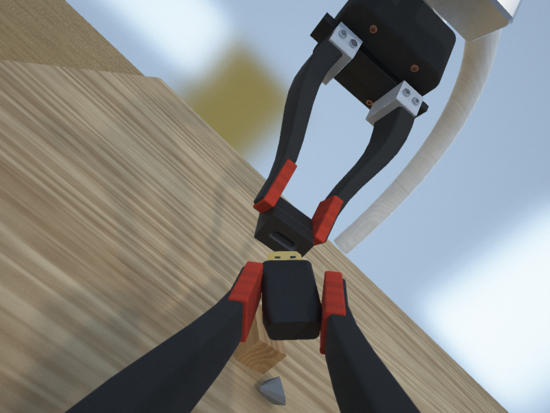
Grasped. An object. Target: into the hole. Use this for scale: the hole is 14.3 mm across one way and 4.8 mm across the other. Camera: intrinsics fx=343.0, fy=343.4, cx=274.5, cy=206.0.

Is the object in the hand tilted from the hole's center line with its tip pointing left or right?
left
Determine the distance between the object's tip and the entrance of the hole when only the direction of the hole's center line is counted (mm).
16.1
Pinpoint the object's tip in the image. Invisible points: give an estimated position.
[284, 255]
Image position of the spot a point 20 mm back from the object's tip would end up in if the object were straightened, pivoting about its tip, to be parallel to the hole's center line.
[281, 286]
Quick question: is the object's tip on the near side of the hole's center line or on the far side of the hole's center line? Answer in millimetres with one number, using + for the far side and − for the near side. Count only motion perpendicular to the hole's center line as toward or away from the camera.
-3.0
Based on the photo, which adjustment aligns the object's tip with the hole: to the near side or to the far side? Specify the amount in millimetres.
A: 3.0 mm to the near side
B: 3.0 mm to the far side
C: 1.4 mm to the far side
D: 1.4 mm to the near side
B
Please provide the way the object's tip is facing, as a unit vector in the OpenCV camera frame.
[-0.06, -0.48, 0.87]
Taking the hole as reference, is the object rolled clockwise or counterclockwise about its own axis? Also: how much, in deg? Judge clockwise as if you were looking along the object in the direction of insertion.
36° counterclockwise
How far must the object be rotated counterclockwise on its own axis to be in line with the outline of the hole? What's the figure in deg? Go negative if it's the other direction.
-36
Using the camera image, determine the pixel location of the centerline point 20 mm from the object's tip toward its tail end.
[288, 288]
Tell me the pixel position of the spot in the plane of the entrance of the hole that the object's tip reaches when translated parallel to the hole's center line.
[285, 235]
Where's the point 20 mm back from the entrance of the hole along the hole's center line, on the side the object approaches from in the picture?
[281, 266]
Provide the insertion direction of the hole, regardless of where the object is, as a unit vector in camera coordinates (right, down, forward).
[0.07, -0.44, 0.90]
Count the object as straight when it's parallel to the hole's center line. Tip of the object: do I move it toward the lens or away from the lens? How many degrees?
Away from the lens, 2°
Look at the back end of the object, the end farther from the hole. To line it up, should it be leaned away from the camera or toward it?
Toward it
